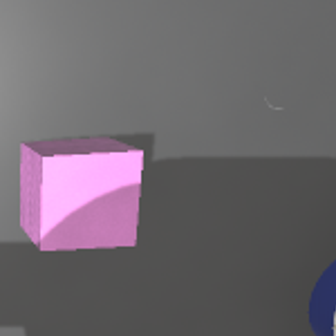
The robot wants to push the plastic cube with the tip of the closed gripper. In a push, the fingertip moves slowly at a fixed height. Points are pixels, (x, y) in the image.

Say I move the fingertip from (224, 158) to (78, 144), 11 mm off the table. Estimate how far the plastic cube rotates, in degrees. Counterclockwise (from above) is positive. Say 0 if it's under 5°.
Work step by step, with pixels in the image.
In the image, it goes mostly left.
The center of mass is at (75, 191). Projected to the push's height, it's at (70, 188).
The push's line passes above the center of mass.
Pushing left, above the center of mass, turns it counterclockwise.
Answer: 28
